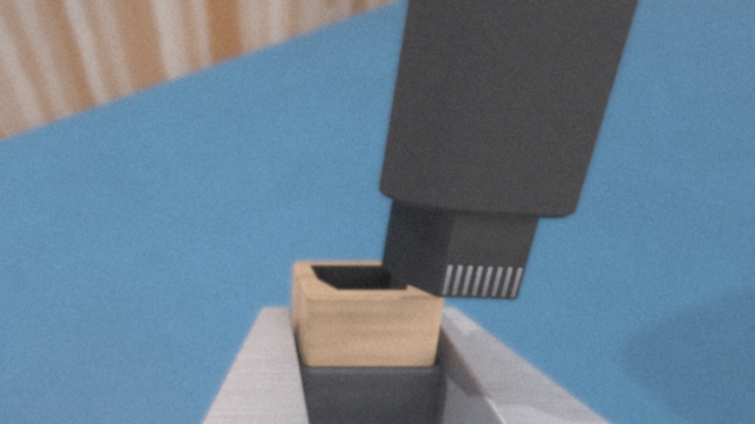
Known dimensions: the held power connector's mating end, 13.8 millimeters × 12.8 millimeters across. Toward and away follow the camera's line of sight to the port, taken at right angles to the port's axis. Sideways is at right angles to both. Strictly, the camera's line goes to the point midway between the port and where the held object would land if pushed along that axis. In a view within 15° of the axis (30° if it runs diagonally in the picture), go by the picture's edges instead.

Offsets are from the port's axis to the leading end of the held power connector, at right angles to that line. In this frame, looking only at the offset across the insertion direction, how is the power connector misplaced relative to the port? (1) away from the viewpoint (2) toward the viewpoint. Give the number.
2

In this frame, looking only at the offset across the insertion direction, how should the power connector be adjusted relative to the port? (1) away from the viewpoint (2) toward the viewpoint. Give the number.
1

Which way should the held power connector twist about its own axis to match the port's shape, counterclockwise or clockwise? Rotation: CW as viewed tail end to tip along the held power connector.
Clockwise

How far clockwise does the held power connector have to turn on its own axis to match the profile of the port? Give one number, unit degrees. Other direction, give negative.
4

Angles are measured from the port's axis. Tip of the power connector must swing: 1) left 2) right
2

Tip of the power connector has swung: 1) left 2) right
1
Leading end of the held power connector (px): [450, 282]
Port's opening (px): [361, 276]
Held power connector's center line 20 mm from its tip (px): [487, 117]
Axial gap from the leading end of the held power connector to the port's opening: 4 mm
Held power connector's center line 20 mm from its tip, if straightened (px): [476, 116]
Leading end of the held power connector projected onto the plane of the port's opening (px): [445, 311]
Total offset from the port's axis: 17 mm
